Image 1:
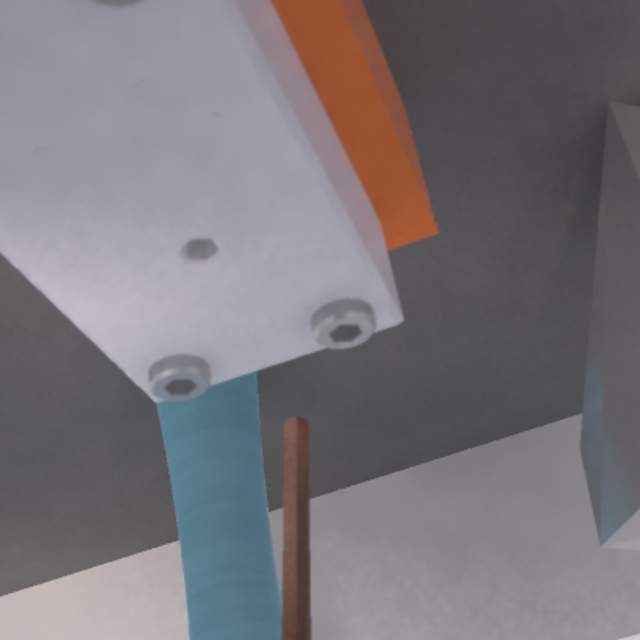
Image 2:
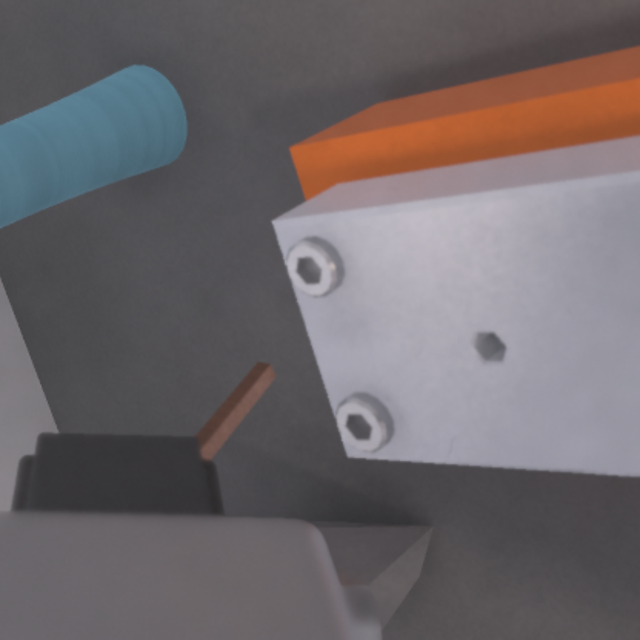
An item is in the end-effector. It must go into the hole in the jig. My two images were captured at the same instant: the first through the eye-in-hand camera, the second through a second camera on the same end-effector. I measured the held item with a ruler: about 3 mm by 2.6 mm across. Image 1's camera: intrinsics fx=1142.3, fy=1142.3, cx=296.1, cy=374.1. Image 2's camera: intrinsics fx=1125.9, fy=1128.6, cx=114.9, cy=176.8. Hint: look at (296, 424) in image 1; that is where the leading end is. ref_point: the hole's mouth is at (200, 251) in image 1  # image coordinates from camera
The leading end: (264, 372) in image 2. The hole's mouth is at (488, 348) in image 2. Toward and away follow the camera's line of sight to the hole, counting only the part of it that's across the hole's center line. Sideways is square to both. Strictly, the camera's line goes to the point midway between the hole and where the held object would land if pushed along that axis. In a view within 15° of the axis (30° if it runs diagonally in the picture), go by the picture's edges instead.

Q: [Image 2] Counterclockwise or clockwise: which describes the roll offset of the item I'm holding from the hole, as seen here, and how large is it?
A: Clockwise, 21°.

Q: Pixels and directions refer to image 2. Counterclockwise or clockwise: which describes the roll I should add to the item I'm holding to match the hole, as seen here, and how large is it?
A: Counterclockwise, 21°.

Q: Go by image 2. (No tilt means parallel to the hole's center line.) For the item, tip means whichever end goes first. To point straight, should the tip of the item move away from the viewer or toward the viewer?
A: toward

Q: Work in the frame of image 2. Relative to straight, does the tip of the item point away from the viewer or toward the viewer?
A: away

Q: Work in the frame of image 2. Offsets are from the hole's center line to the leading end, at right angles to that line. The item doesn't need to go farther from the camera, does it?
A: No, it doesn't.
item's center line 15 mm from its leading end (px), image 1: (296, 526)
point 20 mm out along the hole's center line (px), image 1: (226, 438)
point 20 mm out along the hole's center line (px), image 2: (383, 439)
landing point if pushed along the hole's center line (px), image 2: (298, 348)
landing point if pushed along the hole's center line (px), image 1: (287, 372)
